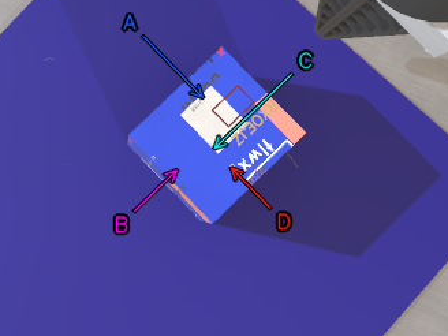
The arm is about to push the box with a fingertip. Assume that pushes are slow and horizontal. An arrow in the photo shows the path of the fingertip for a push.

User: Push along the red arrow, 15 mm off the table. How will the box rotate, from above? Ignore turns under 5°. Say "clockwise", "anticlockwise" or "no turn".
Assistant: no turn
